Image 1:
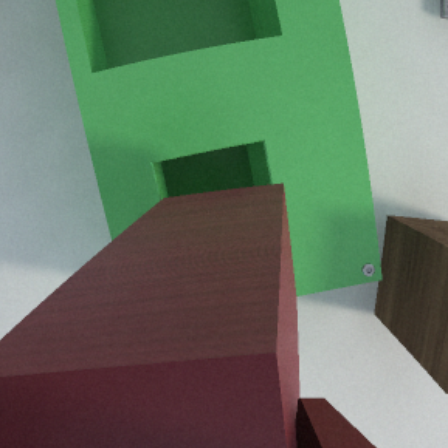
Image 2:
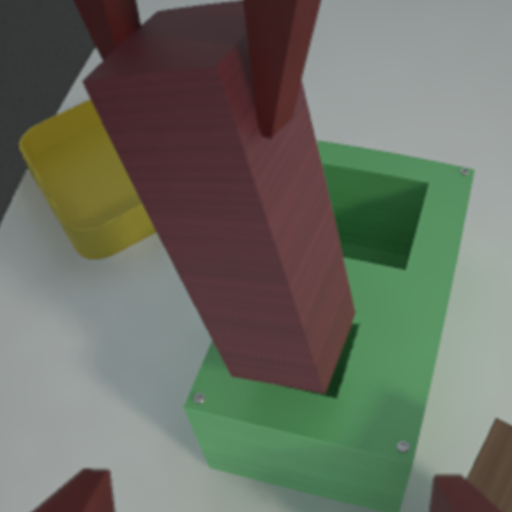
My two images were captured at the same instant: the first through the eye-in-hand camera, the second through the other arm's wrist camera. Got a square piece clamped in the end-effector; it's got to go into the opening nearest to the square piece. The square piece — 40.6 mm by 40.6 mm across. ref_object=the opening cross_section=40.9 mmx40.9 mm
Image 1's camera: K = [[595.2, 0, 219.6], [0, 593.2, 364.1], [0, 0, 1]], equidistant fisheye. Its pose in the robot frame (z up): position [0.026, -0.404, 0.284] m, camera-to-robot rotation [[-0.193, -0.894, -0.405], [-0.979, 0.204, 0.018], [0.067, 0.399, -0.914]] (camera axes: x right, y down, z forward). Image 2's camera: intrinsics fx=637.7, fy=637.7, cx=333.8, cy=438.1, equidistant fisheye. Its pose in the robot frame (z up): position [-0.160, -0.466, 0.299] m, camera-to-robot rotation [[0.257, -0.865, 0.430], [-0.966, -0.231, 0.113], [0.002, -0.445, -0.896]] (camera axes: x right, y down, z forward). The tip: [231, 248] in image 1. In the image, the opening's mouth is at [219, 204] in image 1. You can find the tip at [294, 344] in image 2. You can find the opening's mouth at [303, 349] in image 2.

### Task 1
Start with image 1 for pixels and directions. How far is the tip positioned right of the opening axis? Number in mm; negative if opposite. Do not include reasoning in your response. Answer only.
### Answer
2.8
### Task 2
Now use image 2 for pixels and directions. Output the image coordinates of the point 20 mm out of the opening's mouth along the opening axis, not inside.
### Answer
[301, 322]
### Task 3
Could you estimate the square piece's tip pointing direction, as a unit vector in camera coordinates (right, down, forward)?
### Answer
[0.17, 0.48, 0.86]
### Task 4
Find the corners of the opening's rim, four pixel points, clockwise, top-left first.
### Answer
[274, 305], [359, 323], [336, 397], [245, 377]
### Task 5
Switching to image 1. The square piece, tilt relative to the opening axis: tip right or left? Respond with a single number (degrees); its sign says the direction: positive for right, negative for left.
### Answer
10
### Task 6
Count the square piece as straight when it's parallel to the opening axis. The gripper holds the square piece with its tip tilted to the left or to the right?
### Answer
The tip is tilted to the right.
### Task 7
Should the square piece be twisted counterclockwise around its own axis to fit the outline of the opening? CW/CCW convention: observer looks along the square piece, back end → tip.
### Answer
Yes
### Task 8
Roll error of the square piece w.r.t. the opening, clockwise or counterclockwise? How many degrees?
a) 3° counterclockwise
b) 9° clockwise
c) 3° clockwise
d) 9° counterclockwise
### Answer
c
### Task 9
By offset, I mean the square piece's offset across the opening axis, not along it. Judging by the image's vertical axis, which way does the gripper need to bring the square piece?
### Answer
Up
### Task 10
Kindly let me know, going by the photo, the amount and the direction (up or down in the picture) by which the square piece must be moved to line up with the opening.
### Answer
Up, 12.0 mm
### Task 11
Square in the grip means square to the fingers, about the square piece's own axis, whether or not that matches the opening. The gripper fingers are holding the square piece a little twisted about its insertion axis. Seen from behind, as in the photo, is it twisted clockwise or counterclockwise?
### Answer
Counterclockwise
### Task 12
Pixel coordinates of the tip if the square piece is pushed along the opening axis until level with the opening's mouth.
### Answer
[226, 236]
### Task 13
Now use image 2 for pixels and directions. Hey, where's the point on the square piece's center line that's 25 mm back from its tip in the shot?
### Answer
[279, 304]
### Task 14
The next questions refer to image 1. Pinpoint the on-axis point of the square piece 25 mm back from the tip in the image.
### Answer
[223, 268]
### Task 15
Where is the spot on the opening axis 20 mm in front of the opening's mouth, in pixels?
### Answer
[222, 213]
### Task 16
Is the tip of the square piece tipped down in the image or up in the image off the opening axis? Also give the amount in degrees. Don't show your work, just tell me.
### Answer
2° up
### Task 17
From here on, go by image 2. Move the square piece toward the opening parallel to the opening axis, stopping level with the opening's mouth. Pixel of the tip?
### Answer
[296, 372]
